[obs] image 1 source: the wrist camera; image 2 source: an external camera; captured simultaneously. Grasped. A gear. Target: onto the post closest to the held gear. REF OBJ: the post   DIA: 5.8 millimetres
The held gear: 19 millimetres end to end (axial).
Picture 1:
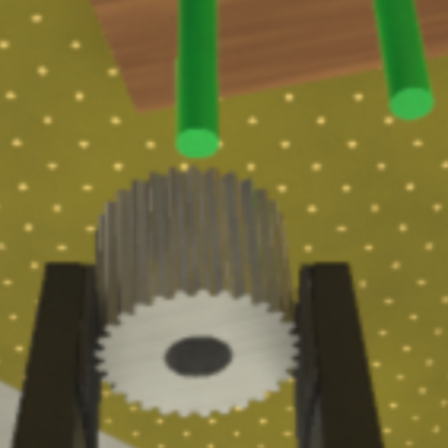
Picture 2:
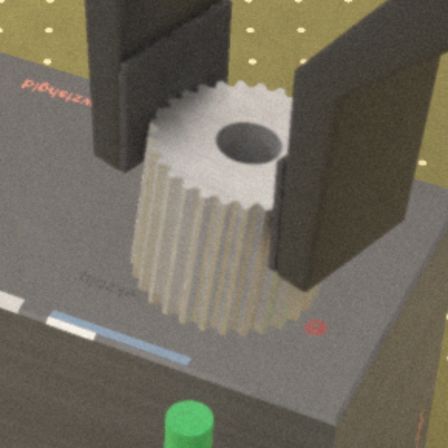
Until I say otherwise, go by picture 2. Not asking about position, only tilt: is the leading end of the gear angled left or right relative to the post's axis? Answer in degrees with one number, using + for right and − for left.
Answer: -5.4
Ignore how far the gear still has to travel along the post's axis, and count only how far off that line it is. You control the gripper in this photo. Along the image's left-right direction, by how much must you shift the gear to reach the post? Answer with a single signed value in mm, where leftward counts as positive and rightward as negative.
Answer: +3 mm
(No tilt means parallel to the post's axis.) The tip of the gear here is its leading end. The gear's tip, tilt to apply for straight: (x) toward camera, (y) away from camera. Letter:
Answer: y
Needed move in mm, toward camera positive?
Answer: 5 mm
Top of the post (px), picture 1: (197,143)
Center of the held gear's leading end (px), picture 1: (190,233)
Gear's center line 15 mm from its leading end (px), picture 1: (196,330)
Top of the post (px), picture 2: (189,418)
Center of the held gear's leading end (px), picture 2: (225,268)
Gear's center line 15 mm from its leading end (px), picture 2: (244,169)
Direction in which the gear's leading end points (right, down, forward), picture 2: [-0.07, 0.71, 0.70]
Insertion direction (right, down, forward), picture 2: [0.03, 0.70, 0.71]
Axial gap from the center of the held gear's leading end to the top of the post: 20 mm
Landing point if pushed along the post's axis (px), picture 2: (218,388)
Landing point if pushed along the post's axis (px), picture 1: (190,111)
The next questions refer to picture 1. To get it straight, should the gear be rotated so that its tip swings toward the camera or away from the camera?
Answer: Toward the camera
